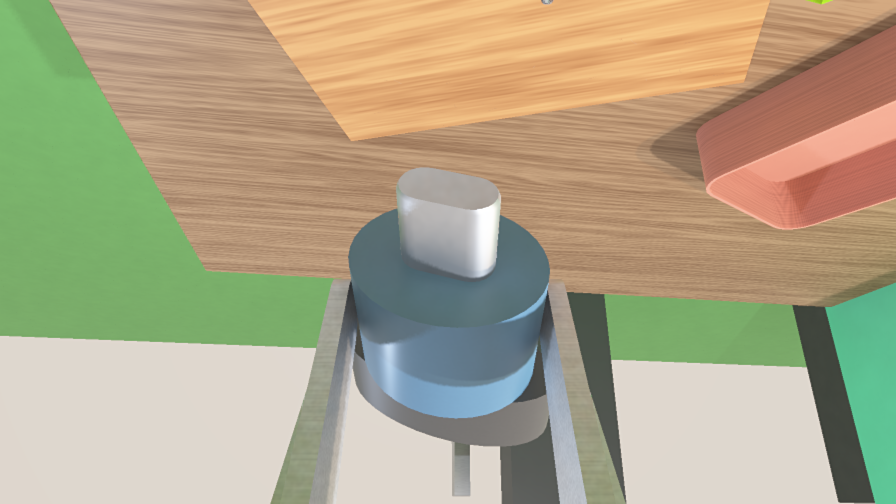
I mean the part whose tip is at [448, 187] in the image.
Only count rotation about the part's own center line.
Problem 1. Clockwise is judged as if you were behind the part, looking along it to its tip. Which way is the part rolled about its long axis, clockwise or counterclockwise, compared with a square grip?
Counterclockwise
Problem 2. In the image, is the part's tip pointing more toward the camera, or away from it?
Toward
